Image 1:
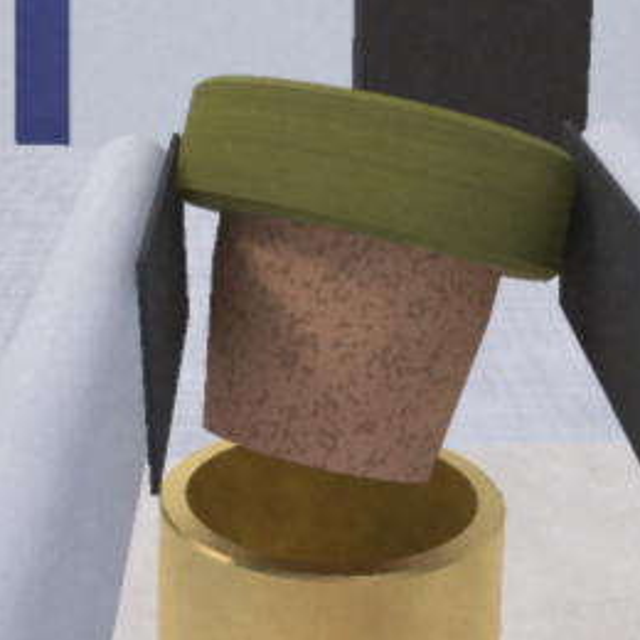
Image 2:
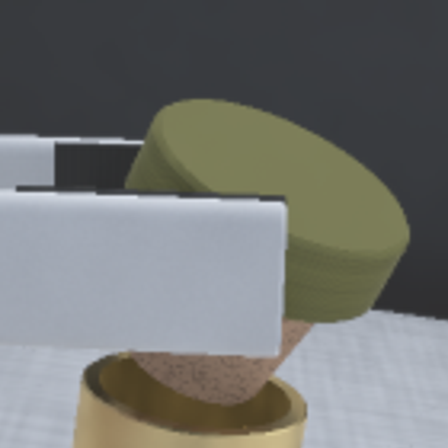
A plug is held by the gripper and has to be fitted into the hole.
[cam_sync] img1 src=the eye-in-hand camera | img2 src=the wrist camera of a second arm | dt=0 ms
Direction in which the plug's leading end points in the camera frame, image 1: [-0.22, 0.96, -0.15]
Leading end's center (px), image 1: (315, 450)
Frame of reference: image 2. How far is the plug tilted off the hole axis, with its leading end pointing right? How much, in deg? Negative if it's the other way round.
-16
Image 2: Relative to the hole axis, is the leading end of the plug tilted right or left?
Left
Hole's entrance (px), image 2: (195, 389)
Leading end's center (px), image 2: (191, 354)
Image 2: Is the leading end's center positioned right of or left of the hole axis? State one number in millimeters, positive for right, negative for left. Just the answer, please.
-1.5
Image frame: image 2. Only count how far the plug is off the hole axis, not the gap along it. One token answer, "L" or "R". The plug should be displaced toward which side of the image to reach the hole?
R
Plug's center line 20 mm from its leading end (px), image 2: (241, 257)
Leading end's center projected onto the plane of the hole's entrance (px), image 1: (314, 496)
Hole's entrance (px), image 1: (331, 491)
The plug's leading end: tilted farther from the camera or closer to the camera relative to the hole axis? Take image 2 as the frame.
Farther
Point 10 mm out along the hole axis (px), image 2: (204, 332)
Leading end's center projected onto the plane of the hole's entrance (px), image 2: (186, 384)
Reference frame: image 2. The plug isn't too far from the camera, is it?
Yes, it is.
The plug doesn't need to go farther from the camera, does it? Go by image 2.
No, it doesn't.
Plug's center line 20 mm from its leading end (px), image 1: (354, 267)
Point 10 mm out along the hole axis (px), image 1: (333, 403)
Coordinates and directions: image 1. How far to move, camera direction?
1.6 mm away from the camera.
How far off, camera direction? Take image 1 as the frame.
1.6 mm too close to the camera.
